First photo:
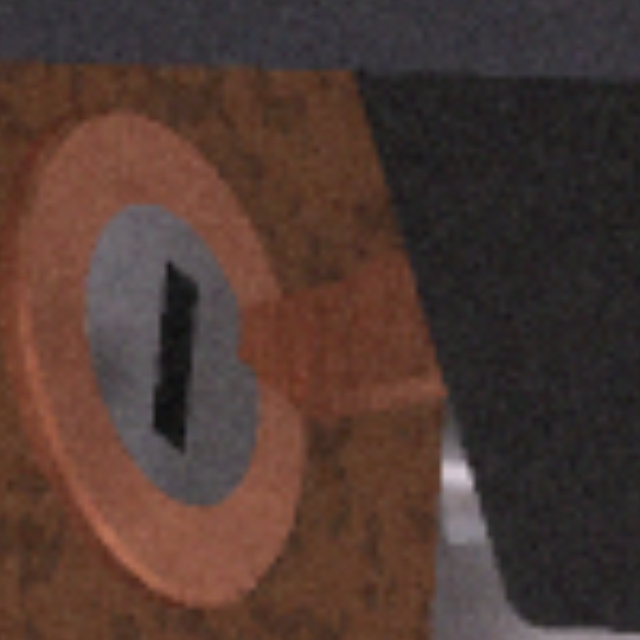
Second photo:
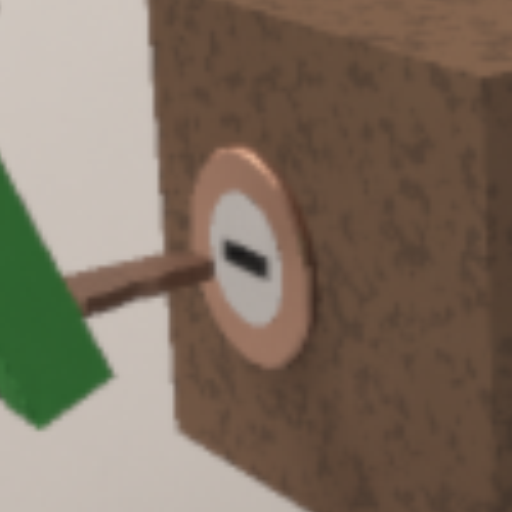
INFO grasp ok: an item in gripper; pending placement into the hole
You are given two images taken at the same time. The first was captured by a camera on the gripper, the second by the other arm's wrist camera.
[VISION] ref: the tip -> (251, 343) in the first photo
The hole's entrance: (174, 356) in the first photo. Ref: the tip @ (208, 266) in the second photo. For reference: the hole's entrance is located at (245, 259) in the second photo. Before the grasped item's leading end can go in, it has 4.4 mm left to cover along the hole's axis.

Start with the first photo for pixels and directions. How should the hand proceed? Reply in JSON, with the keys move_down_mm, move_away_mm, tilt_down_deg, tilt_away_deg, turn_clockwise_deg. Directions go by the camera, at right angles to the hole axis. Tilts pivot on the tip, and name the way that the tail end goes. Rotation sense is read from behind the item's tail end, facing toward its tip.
{"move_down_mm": -0.1, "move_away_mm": 0.2, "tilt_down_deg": 0, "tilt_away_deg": 0, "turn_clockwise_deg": 0}
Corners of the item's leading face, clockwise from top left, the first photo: (241, 309), (265, 329), (262, 377), (237, 356)
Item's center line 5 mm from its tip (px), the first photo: (343, 324)
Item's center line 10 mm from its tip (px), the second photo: (123, 285)
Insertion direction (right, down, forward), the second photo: [0.94, -0.20, 0.28]
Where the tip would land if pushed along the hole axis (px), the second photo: (244, 257)
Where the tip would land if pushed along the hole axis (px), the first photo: (173, 359)
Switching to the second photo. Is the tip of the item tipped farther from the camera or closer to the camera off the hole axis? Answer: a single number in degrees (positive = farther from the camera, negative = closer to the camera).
0
